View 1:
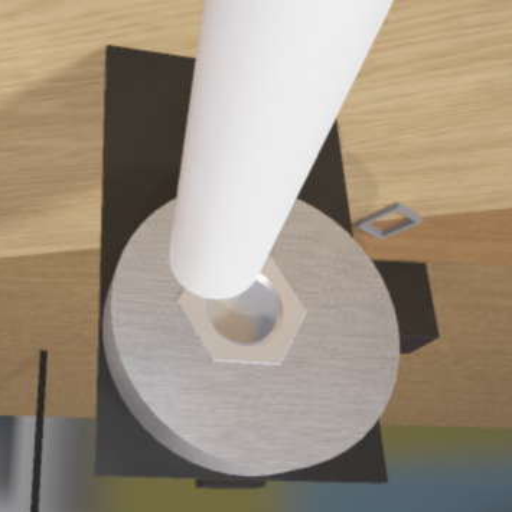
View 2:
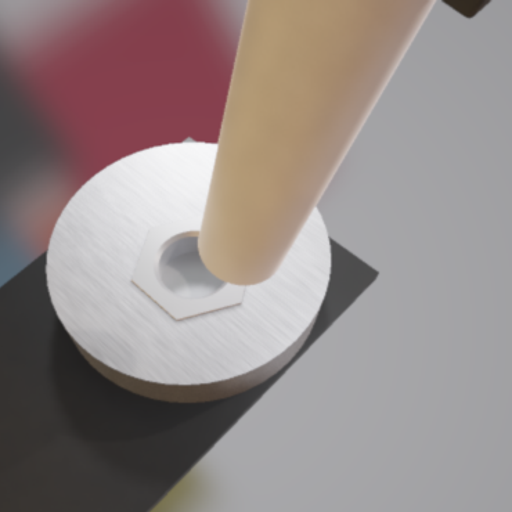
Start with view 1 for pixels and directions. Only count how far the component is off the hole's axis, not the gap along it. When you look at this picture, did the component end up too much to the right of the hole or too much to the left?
left

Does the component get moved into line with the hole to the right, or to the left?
right

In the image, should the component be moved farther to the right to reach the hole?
Yes

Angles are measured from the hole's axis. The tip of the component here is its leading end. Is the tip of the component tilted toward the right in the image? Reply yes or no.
yes
